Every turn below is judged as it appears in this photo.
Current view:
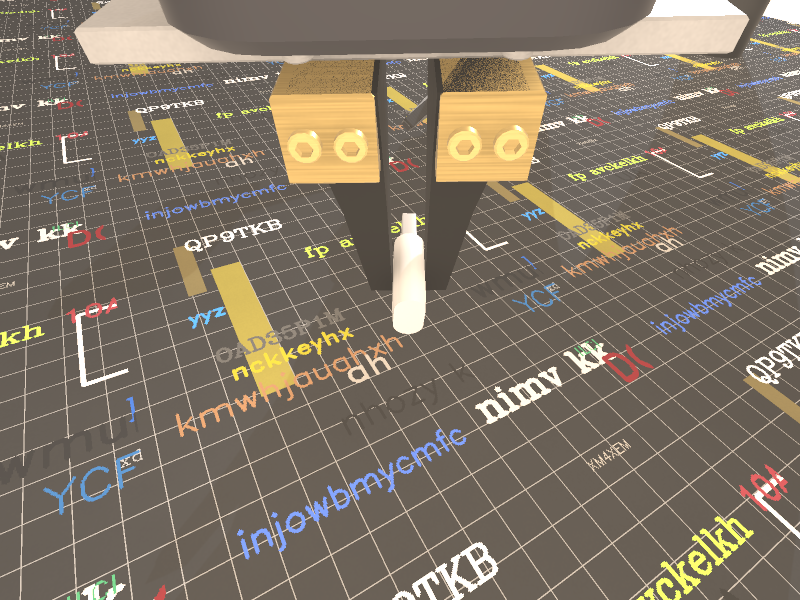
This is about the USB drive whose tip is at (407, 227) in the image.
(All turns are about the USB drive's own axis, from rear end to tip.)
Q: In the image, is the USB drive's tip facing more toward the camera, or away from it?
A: Away
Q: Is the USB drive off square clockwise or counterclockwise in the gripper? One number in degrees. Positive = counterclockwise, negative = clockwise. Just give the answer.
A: -5
